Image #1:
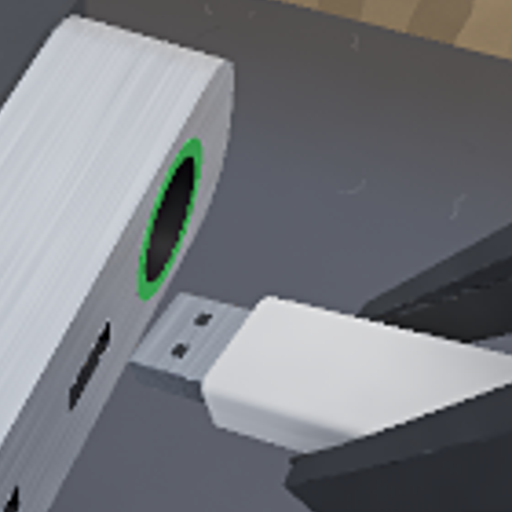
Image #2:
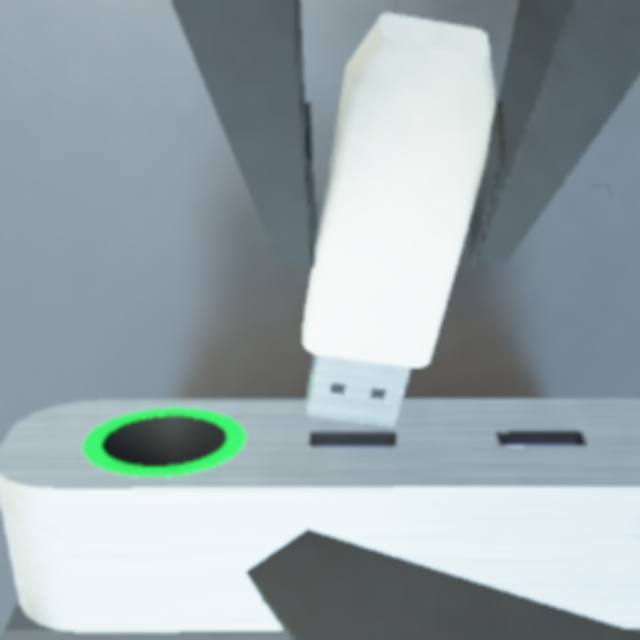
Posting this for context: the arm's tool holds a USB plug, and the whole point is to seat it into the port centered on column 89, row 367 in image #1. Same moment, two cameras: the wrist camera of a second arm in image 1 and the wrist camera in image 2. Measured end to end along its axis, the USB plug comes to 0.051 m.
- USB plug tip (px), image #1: (158, 337)
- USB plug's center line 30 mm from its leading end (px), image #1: (375, 397)
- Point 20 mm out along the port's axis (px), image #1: (233, 418)
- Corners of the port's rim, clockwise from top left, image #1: (109, 319), (109, 343), (69, 415), (68, 392)
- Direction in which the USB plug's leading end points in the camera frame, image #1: [-0.77, -0.25, 0.58]
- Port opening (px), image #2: (353, 439)
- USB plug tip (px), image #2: (350, 411)
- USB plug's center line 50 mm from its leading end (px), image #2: (431, 47)
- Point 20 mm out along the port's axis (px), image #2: (352, 306)
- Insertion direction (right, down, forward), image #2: [0.00, 0.84, 0.54]
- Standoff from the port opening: 9 mm
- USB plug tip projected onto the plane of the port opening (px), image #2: (351, 472)
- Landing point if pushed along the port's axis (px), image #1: (89, 313)

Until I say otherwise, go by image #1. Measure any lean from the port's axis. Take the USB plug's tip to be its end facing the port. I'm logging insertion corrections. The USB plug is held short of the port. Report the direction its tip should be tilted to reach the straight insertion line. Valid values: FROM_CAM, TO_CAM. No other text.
TO_CAM

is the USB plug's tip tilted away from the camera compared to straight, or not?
yes

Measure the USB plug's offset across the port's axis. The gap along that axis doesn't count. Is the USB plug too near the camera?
Yes

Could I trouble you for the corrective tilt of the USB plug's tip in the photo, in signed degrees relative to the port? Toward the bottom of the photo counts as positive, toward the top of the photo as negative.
-3°

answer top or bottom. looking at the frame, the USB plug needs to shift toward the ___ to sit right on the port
bottom
